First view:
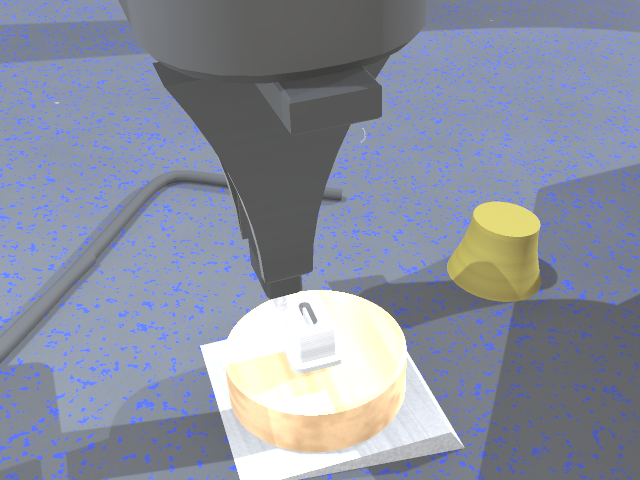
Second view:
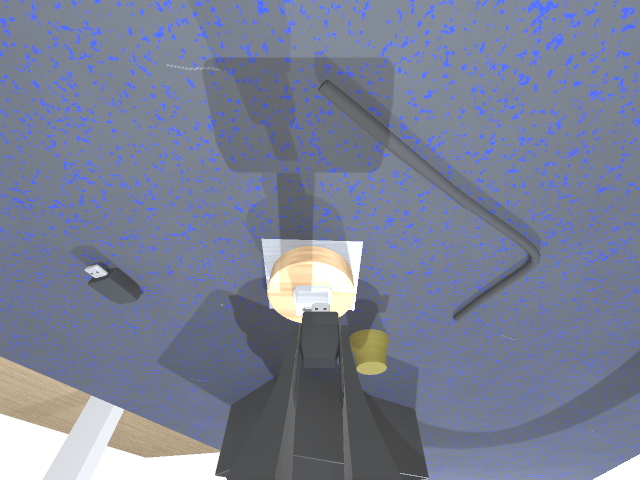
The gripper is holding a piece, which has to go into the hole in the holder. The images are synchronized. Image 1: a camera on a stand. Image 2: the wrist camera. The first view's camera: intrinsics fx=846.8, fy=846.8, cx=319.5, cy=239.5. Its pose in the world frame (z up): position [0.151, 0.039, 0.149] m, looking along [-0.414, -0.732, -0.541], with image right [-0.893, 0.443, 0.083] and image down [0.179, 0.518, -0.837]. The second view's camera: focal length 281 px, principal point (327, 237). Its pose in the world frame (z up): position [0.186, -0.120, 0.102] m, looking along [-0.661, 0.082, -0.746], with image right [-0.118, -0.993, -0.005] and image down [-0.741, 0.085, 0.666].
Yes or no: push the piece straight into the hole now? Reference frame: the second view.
No. Twist the piece 2° clockwise, as seen from its back end. Move the piece 0.0040 m left and 0.0060 m away from the camera. Then slide it straight in.
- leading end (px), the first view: (278, 301)
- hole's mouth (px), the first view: (307, 313)
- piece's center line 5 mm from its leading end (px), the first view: (276, 284)
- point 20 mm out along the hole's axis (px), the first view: (303, 244)
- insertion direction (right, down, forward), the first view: [0.04, 0.82, 0.57]
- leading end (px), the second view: (320, 305)
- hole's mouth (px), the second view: (312, 310)
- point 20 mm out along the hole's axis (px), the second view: (309, 347)
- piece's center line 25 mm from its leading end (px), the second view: (319, 355)
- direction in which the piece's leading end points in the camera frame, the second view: [0.00, -0.57, 0.83]
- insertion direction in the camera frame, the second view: [0.00, -0.57, 0.83]
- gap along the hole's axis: 0.0023 m
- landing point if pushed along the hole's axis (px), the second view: (320, 301)
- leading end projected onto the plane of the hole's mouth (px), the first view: (279, 308)
